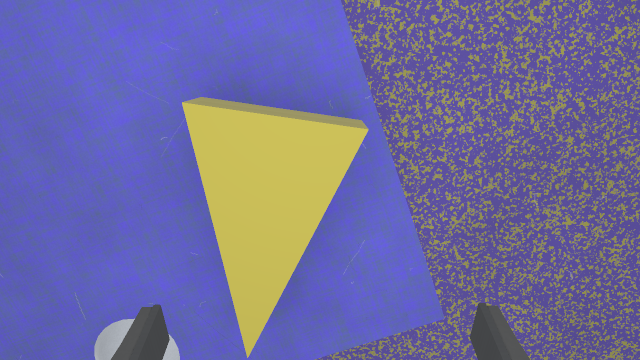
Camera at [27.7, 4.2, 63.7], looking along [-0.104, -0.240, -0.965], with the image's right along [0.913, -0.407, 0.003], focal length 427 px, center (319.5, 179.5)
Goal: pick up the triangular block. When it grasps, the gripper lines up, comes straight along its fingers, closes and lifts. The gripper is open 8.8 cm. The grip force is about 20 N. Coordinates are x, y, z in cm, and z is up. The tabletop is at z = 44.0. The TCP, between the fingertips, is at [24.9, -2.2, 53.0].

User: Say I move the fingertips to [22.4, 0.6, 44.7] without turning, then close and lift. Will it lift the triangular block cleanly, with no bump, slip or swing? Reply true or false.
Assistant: true

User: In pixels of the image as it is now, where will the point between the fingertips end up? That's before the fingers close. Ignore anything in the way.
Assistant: [244, 187]

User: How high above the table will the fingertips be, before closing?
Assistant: 0.7 cm
